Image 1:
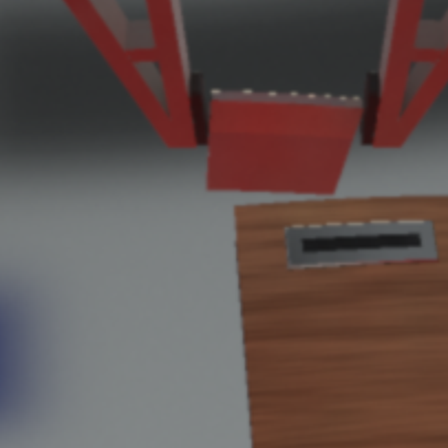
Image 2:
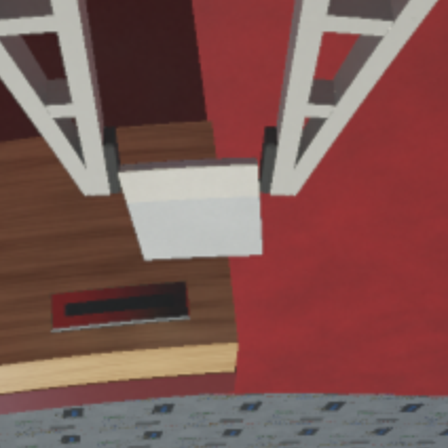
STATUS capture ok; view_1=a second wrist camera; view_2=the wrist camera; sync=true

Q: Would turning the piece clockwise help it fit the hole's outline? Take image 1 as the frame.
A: No.
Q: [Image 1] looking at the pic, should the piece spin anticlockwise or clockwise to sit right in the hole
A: anticlockwise
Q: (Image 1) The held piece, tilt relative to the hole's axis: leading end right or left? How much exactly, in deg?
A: 6° left
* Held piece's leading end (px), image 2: (203, 252)
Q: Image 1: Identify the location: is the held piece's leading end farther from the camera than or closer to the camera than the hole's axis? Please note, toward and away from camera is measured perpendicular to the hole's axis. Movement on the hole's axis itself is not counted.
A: Closer
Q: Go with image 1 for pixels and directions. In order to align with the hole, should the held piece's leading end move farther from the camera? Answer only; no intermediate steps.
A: Yes
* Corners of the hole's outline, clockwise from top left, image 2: (64, 303), (173, 293), (174, 306), (64, 316)
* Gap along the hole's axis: 24.2 mm
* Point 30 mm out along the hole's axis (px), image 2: (107, 242)
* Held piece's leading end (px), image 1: (270, 188)
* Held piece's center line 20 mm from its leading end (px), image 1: (280, 135)
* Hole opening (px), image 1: (362, 242)
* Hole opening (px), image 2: (119, 304)
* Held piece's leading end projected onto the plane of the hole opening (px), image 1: (271, 243)
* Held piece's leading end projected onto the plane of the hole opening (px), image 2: (201, 301)
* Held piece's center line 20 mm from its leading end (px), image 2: (193, 200)
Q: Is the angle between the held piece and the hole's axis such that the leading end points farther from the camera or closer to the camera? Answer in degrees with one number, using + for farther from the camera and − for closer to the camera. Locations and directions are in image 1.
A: 1
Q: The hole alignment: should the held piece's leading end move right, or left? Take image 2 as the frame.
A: Left
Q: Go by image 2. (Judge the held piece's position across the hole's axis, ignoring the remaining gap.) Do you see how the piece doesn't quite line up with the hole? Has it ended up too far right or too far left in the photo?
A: It's ended up too far right.
